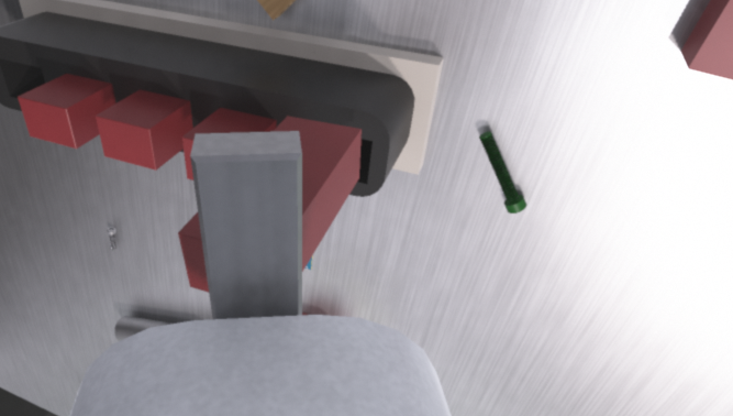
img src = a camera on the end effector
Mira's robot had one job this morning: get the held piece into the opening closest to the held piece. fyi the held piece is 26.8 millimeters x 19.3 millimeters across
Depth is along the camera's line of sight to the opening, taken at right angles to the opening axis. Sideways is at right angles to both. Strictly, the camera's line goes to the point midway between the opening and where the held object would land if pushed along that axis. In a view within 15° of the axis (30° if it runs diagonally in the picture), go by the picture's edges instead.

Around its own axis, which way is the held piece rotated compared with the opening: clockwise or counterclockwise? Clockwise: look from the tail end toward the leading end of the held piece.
Counterclockwise
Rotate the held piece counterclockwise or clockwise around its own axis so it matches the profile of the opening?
Clockwise
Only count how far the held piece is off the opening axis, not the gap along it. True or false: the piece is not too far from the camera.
True
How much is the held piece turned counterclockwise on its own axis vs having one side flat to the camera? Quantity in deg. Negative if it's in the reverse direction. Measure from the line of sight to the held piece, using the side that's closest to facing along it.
32
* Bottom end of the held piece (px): (323, 147)
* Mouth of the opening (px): (337, 155)
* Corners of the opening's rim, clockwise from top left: (307, 126), (372, 141), (367, 184), (306, 169)
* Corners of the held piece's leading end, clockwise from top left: (287, 115), (361, 128), (359, 177), (290, 163)
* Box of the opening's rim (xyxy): [306, 126, 372, 184]
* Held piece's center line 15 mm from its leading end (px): (307, 168)
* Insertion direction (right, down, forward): [0.38, -0.55, 0.74]
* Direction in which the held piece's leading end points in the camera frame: [0.39, -0.59, 0.71]
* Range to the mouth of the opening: 22.3 cm
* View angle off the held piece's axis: 36°
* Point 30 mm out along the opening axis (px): (310, 192)
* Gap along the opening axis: 29.3 mm
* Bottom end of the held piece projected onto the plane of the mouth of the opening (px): (350, 114)
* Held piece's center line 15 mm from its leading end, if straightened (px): (307, 167)
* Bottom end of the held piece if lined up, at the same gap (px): (311, 191)
